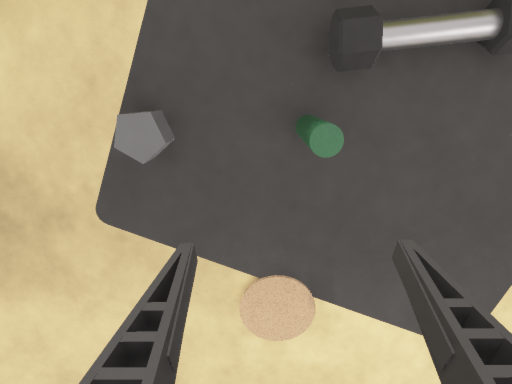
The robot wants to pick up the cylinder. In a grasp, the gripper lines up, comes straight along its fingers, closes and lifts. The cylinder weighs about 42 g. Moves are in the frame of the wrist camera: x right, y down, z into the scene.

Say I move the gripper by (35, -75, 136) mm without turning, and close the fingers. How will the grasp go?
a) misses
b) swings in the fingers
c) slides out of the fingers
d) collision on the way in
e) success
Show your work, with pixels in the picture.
Open fingertips: (275, 122) and (362, 120)
Their height above the table: 76 mm
Way in: clear.
The fingers overlap it by 25 mm from their tips.
Width at the pads: 23 mm
Once gripped, the pads press on it head-on.
Weight: about 42 g
Center of mass: (315, 132)
The pads can hold that.
Answer: e

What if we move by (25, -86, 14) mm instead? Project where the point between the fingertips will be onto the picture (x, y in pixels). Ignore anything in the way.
(355, 20)

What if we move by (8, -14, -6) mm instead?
(322, 210)

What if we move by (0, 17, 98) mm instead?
(276, 248)

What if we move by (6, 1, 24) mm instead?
(301, 241)
